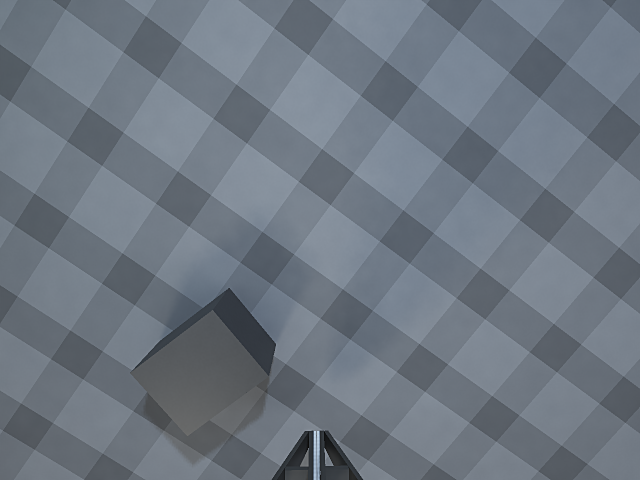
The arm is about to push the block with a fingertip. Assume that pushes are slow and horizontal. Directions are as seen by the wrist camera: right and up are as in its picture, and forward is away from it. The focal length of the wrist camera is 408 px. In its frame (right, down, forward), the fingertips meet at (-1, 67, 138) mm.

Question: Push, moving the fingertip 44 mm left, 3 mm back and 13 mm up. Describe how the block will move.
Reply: It slides, and turns clockwise by about 30° (seen from above).

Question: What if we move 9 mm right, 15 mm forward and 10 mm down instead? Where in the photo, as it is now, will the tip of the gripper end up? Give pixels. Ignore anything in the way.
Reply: (340, 446)

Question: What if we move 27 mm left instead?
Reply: (238, 438)
